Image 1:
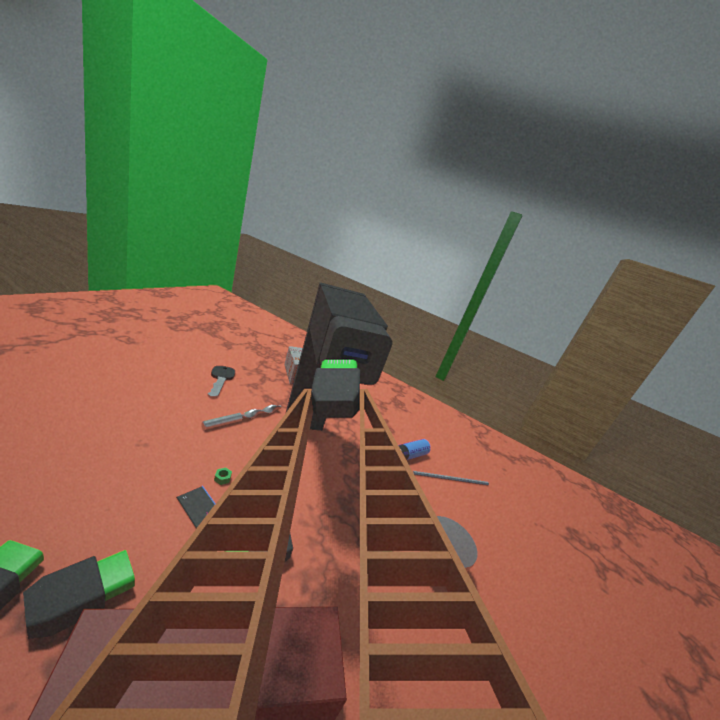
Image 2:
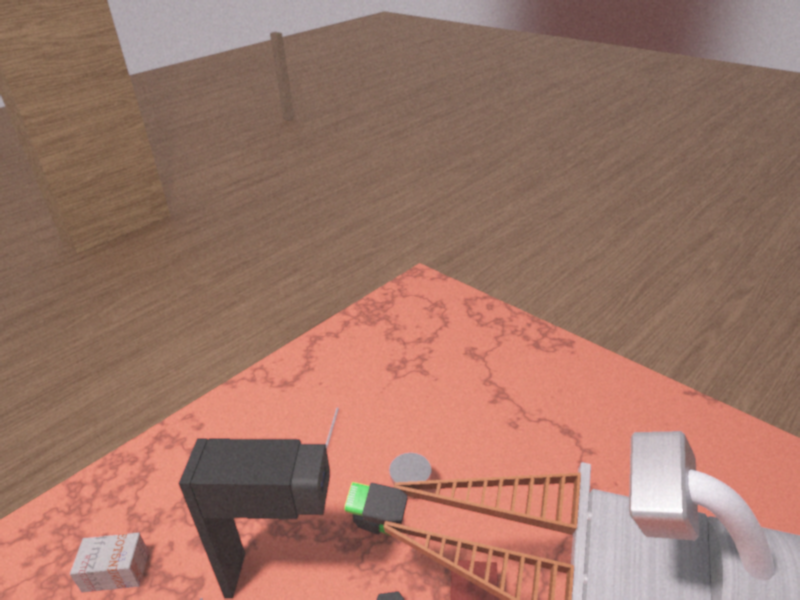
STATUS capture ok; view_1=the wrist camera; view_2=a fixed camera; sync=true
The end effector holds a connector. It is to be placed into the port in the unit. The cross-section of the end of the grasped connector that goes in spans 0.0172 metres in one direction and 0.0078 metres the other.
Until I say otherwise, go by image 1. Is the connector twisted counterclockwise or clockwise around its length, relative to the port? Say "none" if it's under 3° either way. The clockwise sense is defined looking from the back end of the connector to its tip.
Counterclockwise

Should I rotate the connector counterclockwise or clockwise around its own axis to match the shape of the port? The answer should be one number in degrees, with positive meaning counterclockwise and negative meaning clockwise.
-18

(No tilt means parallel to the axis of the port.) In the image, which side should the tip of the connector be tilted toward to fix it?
Left

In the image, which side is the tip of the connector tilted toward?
Right

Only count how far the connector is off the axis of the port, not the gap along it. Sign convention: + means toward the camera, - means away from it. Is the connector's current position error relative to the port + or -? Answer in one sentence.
The error is +.

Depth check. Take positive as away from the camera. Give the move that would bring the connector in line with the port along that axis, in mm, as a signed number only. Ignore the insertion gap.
+7.1

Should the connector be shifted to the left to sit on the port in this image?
No
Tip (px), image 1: [339, 366]
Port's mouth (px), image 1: [356, 355]
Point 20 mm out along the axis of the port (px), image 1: [363, 373]
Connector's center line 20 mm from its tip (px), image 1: [337, 389]
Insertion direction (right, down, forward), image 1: [-0.20, -0.46, 0.86]
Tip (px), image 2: [348, 496]
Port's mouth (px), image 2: [323, 479]
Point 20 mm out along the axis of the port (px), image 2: [356, 479]
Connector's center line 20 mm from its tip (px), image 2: [381, 504]
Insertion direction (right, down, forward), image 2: [-1.00, 0.01, 0.06]
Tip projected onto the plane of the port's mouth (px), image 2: [320, 496]
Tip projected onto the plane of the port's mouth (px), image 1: [334, 351]
